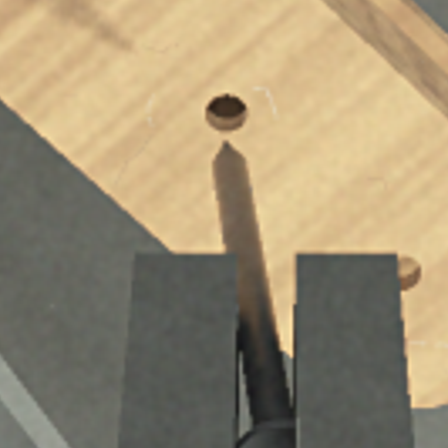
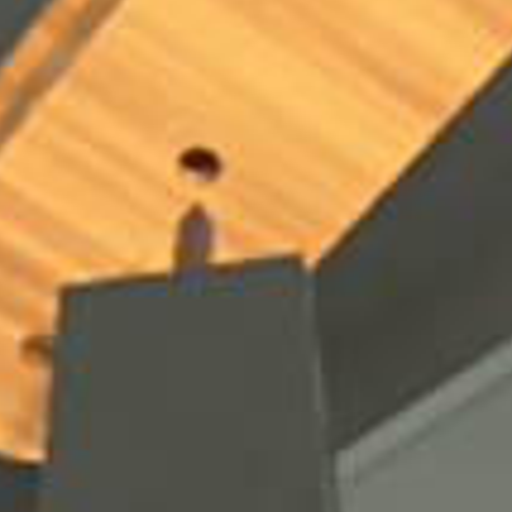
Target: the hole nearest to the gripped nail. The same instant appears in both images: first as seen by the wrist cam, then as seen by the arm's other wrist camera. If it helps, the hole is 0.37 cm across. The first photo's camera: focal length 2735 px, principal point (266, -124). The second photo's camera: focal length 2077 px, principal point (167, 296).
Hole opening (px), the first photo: (226, 113)
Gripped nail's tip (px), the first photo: (225, 143)
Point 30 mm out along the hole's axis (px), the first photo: (221, 292)
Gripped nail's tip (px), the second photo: (197, 203)
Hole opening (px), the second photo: (198, 167)
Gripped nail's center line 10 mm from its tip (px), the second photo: (192, 263)
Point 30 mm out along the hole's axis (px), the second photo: (200, 386)
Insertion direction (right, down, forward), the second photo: [0.01, -0.55, 0.84]
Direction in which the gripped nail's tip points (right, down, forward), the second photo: [0.05, -0.48, 0.88]
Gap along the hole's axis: 5.7 mm
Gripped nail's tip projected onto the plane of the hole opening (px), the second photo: (197, 167)
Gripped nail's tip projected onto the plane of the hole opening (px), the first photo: (226, 112)

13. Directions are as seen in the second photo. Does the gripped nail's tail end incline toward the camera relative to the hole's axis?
Yes

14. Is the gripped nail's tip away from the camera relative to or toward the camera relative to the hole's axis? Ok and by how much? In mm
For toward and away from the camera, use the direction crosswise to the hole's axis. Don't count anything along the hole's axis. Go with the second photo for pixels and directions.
0.0 mm
